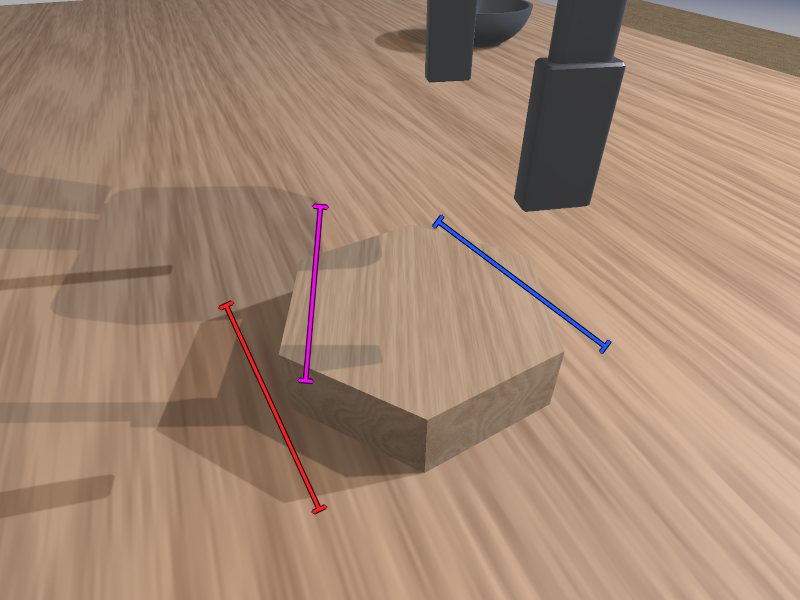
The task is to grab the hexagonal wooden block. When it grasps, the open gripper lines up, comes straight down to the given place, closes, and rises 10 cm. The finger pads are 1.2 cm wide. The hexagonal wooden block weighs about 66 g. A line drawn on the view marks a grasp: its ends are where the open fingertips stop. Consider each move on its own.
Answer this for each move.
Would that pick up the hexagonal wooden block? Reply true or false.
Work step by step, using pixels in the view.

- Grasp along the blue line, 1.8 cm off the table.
Open fingertips: (438, 221) and (605, 346)
Way in: clear.
The fingers overlap it by 0.4 cm from their tips.
They meet a corner or a slope.
That's too steep for friction to hold.
Answer: false

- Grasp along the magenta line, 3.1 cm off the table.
Open fingertips: (320, 206) and (305, 380)
Way in: clear.
Between the pads: nothing. They close 0.9 cm short of it.
Answer: false
